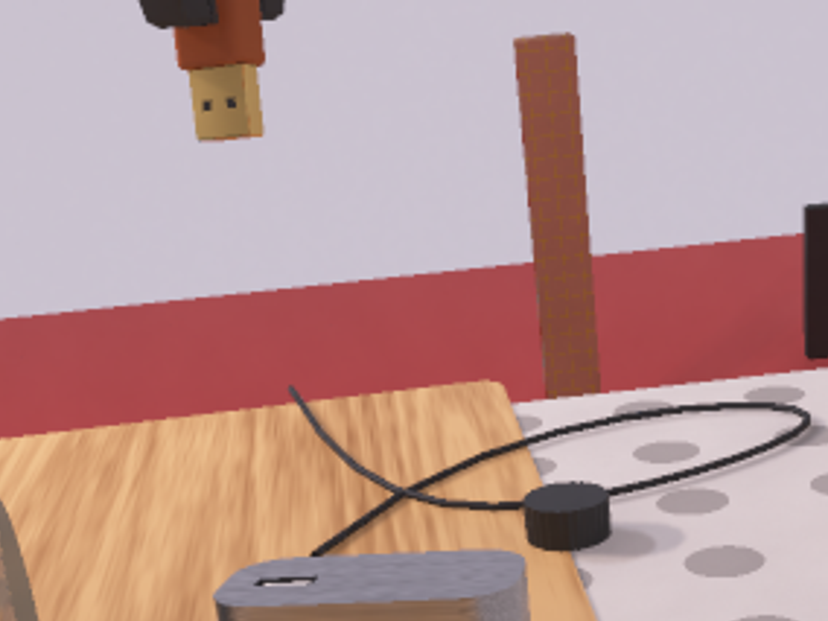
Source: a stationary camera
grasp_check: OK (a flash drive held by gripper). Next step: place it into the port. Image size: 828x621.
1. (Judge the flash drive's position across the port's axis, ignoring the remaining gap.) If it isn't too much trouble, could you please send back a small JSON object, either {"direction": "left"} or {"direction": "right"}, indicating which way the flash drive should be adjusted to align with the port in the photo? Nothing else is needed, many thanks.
{"direction": "left"}
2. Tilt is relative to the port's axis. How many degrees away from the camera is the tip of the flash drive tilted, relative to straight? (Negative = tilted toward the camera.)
-6°
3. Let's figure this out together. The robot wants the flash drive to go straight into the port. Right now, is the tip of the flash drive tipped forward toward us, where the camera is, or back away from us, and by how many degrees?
Forward toward us, 6 degrees.
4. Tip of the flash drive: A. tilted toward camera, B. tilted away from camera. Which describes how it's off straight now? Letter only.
A
